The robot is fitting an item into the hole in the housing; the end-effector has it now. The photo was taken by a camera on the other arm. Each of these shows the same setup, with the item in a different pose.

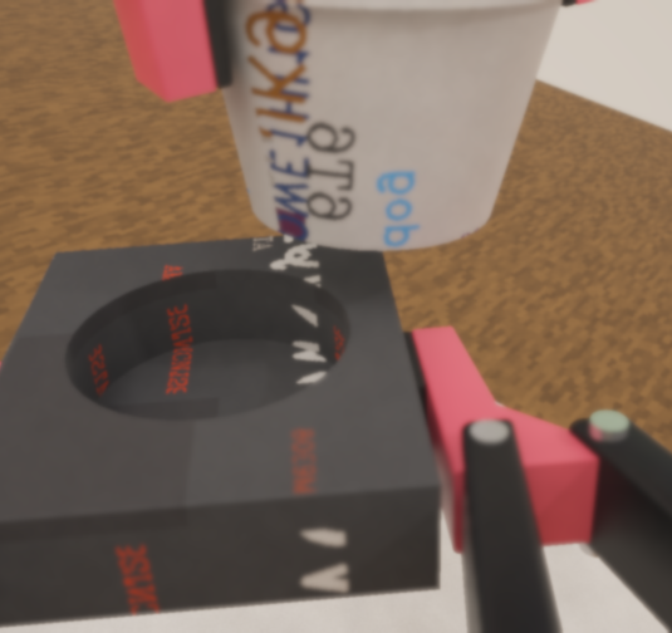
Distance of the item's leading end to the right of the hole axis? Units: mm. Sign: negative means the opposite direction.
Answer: +26.7
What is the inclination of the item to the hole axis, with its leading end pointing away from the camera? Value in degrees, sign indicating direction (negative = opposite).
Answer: -1.9
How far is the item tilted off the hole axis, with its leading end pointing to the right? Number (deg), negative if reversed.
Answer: -4.0
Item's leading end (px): [370, 202]
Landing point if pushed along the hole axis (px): [373, 276]

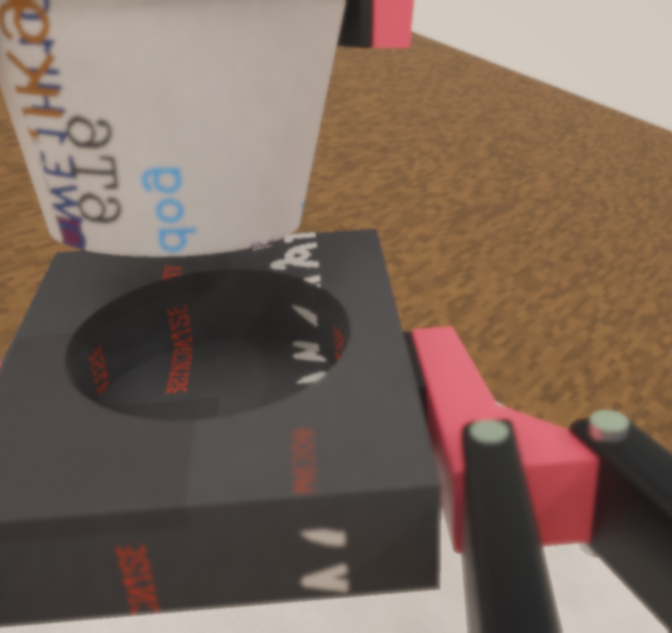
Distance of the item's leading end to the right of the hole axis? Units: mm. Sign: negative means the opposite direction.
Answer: -2.2
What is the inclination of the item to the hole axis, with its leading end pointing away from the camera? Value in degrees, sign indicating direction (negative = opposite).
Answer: -9.6
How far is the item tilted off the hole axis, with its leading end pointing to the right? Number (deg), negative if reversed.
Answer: -5.5
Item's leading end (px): [177, 222]
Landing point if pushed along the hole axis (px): [189, 299]

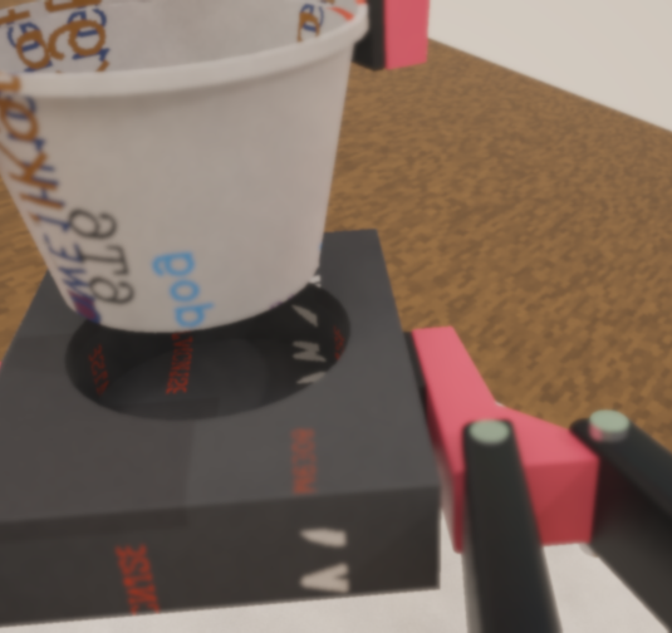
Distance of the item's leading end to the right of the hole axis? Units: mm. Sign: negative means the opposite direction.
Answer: -1.1
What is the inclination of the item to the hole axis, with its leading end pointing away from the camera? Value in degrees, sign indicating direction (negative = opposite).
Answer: 0.0
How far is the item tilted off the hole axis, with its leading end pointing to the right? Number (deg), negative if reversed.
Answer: 0.0
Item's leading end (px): [191, 265]
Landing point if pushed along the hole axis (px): [200, 323]

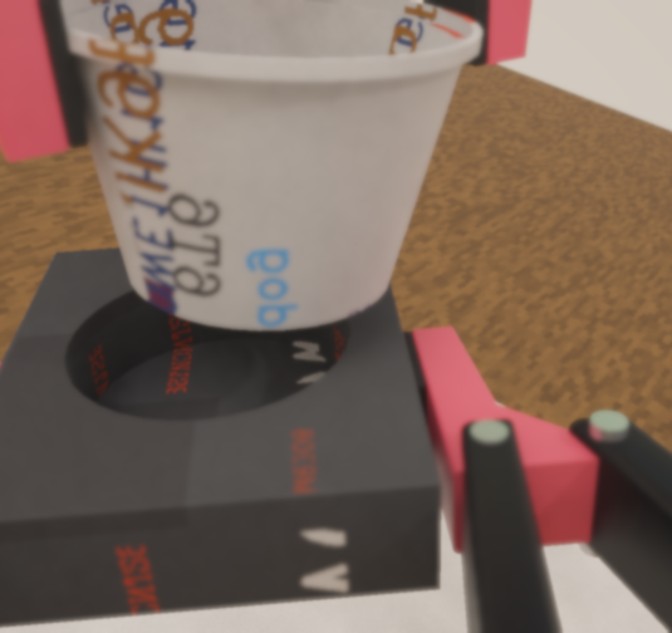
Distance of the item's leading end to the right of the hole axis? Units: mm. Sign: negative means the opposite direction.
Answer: +8.8
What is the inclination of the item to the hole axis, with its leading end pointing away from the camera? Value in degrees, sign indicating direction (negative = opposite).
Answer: -1.0
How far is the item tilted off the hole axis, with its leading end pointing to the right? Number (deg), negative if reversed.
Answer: -6.5
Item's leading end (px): [260, 266]
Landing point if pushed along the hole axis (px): [267, 327]

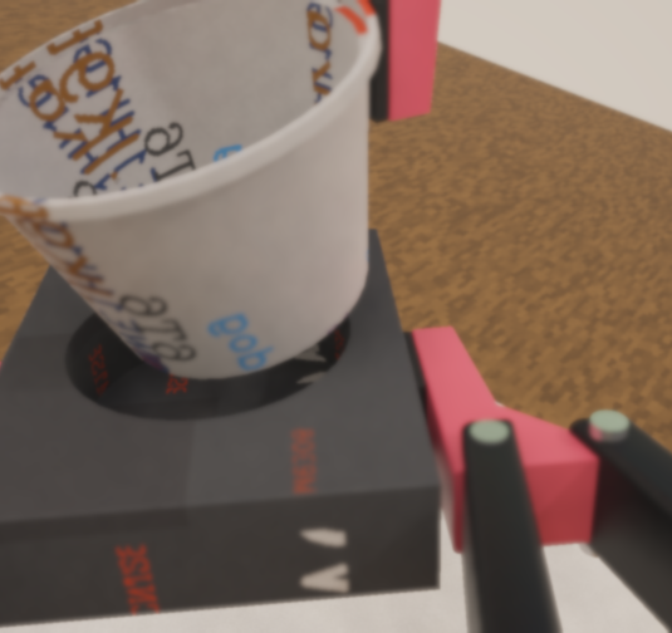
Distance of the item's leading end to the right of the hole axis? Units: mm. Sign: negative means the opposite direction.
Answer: +6.1
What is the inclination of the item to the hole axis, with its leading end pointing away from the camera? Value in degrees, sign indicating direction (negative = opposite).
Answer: +9.7
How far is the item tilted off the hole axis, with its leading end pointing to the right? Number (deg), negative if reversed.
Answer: +11.9
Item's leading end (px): [244, 285]
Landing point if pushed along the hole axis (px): [248, 321]

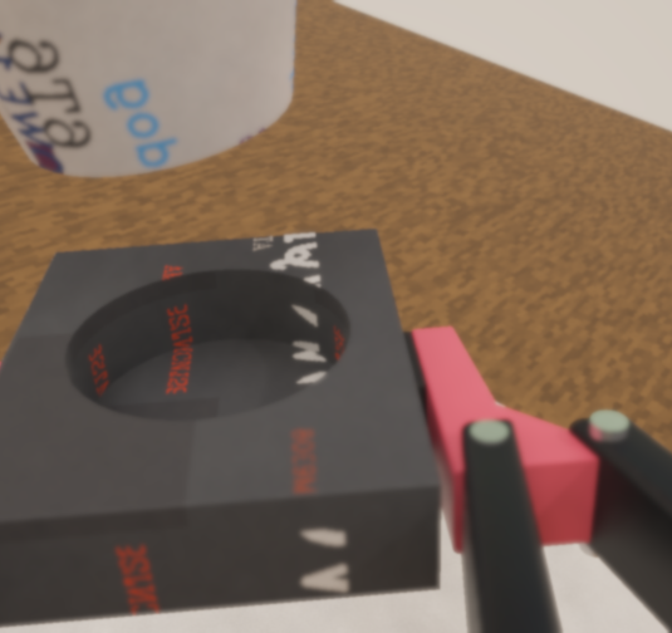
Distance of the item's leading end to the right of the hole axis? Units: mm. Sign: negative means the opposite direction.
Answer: -2.2
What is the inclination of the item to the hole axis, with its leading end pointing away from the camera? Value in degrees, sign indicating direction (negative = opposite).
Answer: +4.4
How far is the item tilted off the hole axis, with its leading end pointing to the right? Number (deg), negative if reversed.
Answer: +6.2
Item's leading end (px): [160, 113]
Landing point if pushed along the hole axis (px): [191, 309]

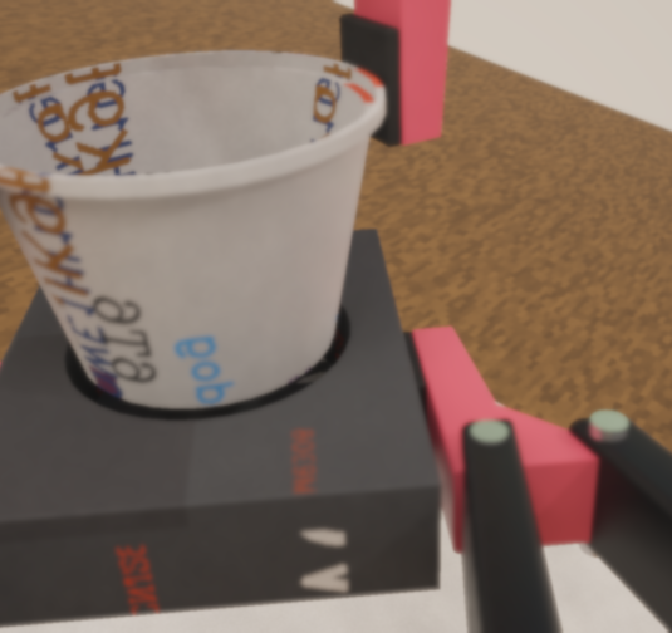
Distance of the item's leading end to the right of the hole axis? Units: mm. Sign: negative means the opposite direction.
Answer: 0.0
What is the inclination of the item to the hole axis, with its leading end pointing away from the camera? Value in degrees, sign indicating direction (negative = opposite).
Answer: 0.0
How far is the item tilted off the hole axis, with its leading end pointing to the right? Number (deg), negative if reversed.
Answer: 0.0
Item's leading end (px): [209, 333]
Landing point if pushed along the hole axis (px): [209, 334]
